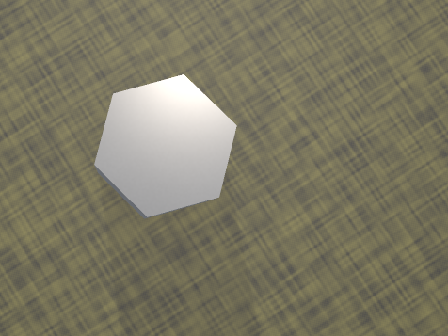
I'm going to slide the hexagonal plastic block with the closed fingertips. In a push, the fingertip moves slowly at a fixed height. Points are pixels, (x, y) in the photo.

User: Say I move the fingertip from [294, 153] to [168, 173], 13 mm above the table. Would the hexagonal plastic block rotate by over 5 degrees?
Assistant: Yes.
